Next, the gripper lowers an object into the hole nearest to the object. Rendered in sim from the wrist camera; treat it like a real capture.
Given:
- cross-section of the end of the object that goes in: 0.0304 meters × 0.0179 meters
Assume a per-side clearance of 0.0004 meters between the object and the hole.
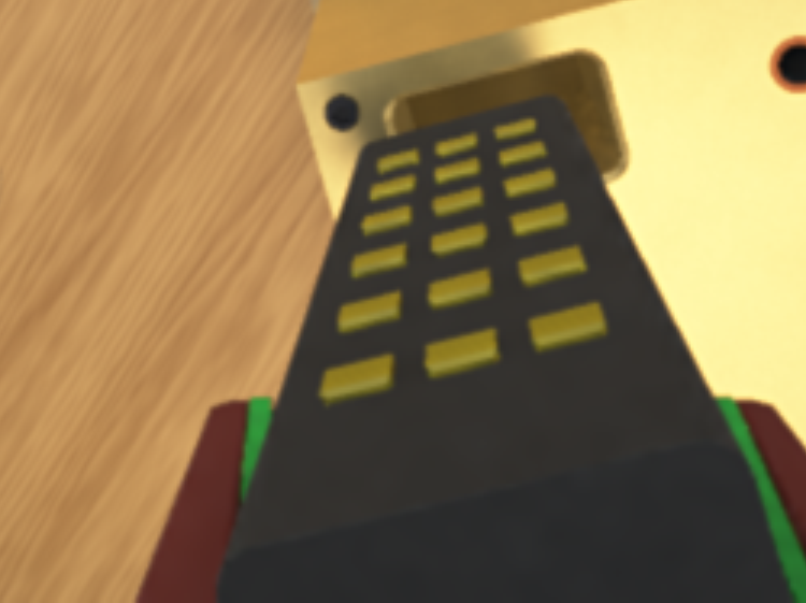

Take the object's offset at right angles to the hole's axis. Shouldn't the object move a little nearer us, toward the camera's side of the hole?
Yes

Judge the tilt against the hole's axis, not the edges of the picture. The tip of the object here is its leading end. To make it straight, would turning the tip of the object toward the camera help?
Yes

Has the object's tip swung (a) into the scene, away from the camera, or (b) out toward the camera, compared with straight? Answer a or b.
a

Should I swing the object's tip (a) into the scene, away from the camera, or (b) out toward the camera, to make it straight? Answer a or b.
b

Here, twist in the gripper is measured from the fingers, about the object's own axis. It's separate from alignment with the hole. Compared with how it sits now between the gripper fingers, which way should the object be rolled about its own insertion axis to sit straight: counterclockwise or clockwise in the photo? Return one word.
clockwise

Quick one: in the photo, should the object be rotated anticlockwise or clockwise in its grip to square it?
It should be rotated clockwise in its grip.

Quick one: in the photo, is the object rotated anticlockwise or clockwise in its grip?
It's rotated anticlockwise in its grip.

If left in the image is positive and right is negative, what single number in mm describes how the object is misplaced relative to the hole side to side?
+5.8 mm

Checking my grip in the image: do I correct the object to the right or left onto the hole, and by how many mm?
Right, 5.8 mm
